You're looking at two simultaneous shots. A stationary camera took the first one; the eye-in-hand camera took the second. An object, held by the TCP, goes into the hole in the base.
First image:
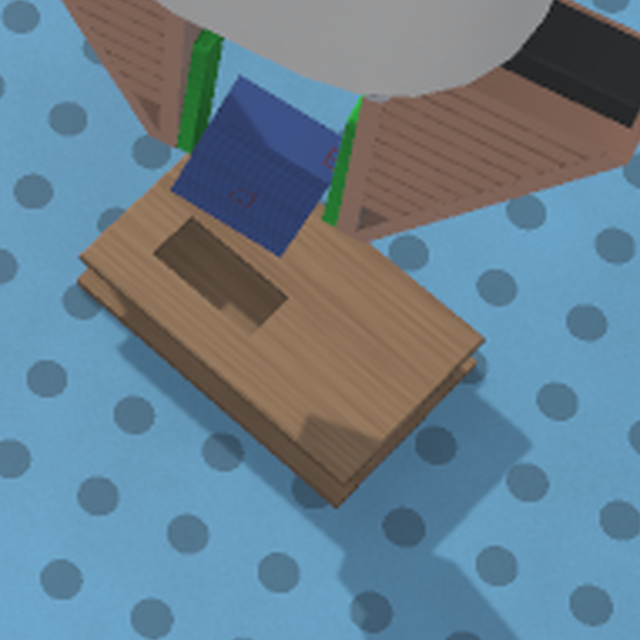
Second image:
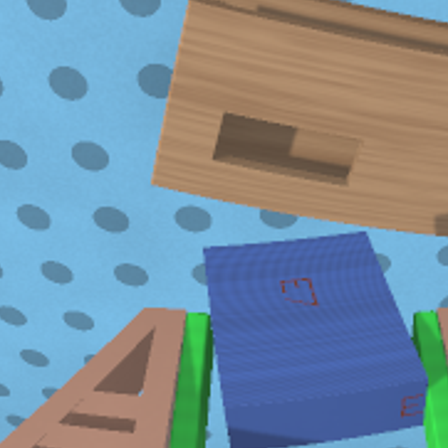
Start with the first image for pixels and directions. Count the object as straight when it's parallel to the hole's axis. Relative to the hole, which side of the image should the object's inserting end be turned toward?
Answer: Right

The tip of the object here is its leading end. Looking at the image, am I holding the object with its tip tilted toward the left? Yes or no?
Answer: Yes

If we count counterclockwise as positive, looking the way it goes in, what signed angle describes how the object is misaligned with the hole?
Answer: 14°
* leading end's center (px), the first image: (237, 204)
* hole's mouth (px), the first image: (220, 275)
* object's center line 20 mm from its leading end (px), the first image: (275, 144)
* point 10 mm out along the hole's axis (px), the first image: (226, 247)
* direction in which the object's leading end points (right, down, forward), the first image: [-0.15, 0.51, 0.85]
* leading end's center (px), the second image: (286, 265)
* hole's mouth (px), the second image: (287, 151)
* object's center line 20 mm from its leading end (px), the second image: (318, 385)
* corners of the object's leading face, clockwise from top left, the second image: (202, 247), (365, 230), (365, 278), (208, 295)
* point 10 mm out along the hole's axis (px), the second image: (286, 195)
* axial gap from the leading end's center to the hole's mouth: 23.8 mm
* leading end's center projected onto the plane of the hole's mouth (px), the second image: (288, 148)
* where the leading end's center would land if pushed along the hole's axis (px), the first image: (223, 273)
